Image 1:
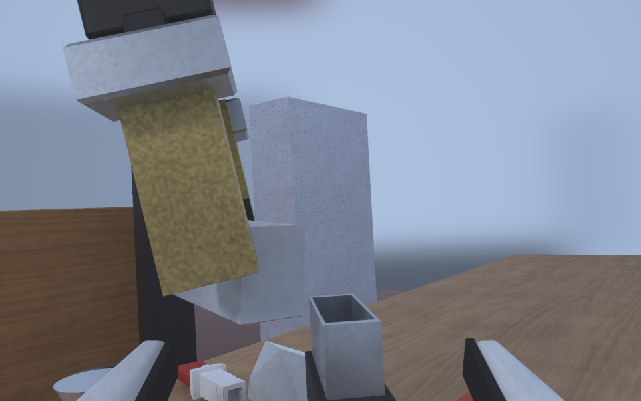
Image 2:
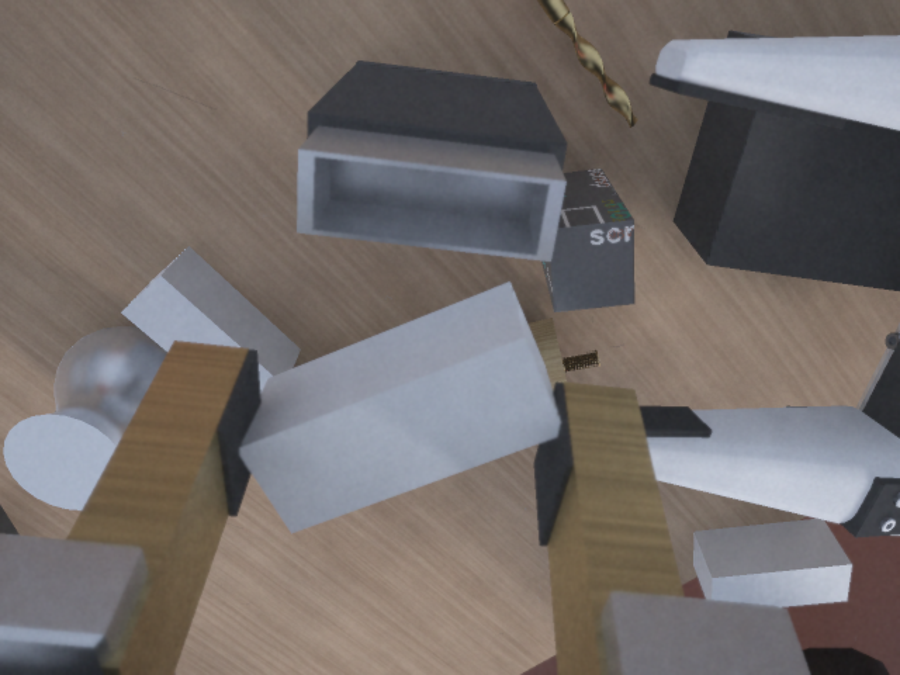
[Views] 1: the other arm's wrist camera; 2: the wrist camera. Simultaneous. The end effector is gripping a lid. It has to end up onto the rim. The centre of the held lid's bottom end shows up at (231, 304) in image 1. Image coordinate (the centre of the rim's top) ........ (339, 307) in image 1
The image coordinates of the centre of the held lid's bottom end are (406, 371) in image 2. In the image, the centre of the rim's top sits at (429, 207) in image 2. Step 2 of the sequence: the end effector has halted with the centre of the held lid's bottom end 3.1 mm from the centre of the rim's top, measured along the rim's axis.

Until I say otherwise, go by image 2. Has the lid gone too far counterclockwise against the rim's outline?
Yes

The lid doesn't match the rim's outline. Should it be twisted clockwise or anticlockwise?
clockwise

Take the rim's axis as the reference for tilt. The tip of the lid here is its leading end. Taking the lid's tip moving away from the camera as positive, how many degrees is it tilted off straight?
3°
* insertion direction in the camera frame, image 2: [0.01, -0.46, 0.89]
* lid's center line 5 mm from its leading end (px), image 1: (231, 288)
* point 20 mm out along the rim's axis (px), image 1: (336, 244)

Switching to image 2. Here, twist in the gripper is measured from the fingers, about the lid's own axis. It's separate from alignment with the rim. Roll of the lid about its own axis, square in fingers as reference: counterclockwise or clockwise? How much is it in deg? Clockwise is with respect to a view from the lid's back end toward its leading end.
counterclockwise, 30°

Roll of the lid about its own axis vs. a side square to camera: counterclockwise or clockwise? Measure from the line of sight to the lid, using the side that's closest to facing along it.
counterclockwise
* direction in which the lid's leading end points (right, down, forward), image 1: [-0.01, 1.00, 0.00]
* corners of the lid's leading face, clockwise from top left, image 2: (268, 377), (509, 280), (544, 364), (313, 452)

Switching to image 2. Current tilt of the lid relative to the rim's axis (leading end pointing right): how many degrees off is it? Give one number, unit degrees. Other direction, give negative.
-1
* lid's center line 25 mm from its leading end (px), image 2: (401, 439)

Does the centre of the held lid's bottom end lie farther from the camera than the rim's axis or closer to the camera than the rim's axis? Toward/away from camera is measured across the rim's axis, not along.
farther
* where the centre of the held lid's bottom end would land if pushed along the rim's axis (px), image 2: (407, 363)
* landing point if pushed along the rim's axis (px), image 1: (231, 314)
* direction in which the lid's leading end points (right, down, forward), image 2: [-0.03, -0.41, 0.91]
